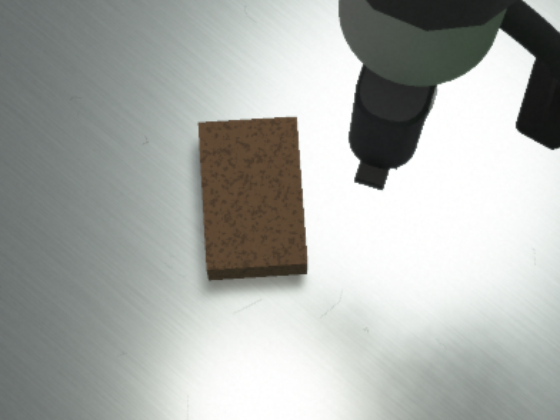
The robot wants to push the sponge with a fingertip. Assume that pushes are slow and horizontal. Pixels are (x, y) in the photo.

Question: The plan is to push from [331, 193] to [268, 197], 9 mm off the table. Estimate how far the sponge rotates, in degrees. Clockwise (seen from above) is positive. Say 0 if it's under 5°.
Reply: 0
